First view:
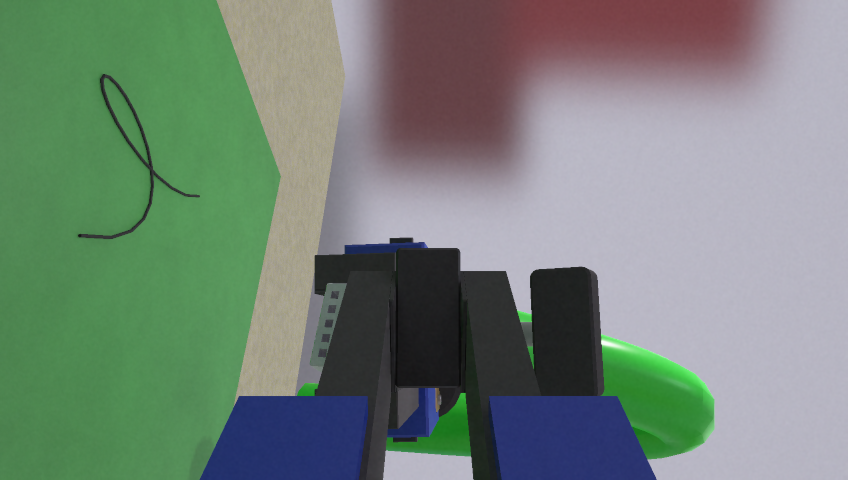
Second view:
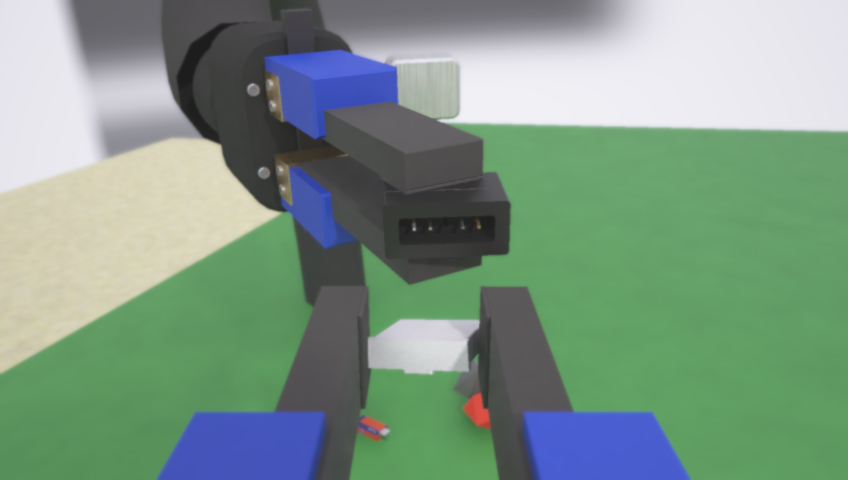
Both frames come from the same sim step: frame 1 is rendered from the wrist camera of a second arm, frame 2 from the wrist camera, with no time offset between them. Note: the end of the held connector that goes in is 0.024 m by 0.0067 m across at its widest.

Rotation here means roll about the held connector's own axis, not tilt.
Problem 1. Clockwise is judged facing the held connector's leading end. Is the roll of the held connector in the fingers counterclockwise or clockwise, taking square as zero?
Clockwise
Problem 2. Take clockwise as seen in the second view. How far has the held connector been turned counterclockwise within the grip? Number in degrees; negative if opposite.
4
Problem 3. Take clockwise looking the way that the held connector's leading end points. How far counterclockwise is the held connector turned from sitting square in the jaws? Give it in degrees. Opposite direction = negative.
4
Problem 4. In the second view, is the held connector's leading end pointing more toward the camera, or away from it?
Away
